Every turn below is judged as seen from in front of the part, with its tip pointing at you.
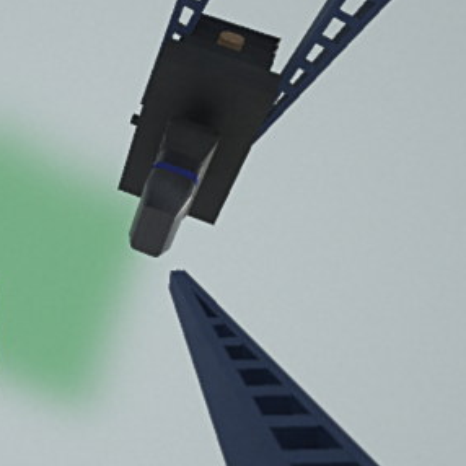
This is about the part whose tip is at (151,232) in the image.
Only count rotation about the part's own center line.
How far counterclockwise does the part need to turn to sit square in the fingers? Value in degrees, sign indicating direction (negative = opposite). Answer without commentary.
-11
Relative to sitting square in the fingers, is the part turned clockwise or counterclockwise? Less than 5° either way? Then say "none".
counterclockwise
